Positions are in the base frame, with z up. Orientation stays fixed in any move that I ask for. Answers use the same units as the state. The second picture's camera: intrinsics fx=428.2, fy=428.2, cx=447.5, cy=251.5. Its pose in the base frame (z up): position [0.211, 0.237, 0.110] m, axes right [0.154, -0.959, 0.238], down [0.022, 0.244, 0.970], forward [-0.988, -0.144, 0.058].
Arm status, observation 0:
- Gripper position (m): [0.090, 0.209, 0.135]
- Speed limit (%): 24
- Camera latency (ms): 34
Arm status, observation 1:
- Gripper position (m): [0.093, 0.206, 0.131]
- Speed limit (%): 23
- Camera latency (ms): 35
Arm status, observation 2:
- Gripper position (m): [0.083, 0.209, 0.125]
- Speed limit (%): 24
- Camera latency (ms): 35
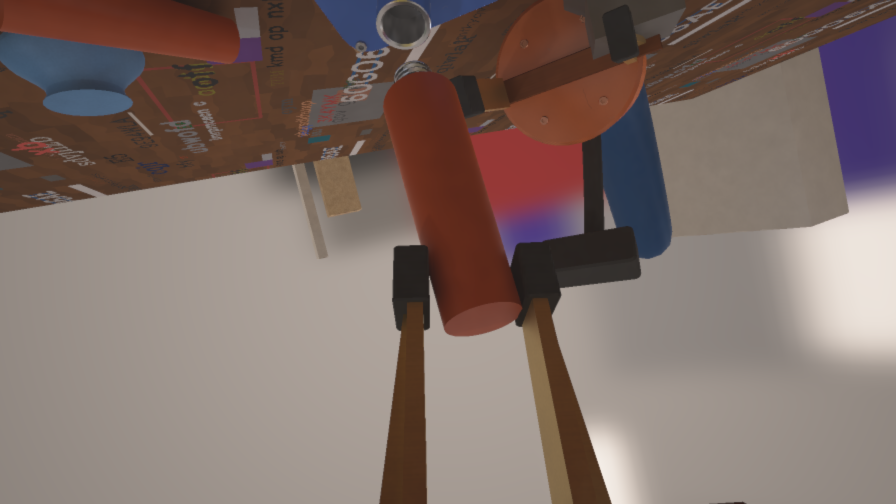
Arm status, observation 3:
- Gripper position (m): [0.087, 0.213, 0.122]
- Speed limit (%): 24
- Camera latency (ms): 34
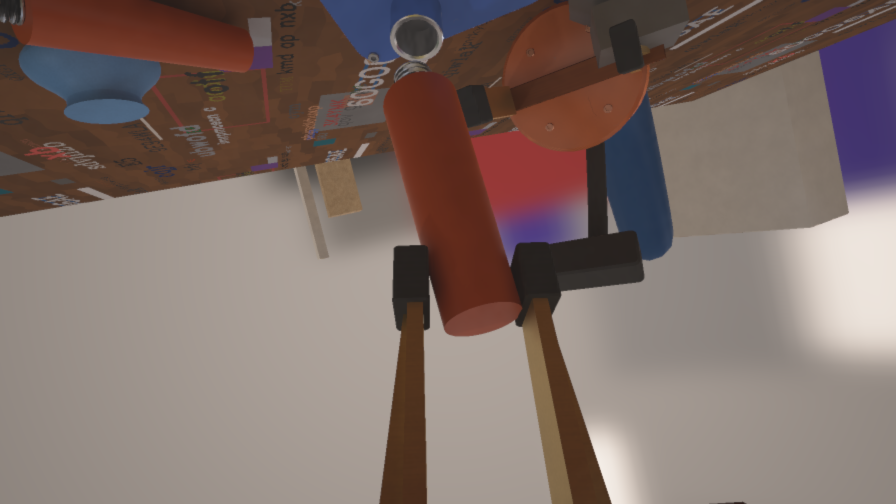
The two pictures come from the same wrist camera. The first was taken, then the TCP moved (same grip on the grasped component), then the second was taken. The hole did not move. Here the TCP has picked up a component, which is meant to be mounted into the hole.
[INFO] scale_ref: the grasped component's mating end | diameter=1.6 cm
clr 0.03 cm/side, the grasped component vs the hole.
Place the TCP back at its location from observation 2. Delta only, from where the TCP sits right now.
[-0.004, -0.004, 0.003]

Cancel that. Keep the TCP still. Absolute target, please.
[0.087, 0.213, 0.122]

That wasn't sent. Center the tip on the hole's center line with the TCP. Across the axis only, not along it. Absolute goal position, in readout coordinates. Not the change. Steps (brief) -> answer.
Now at [0.087, 0.213, 0.122]
Move by [0.004, -0.002, -0.002]
x: 0.087 + 0.004 = 0.091
y: 0.213 - 0.002 = 0.211
z: 0.122 - 0.002 = 0.120
Answer: [0.091, 0.211, 0.120]
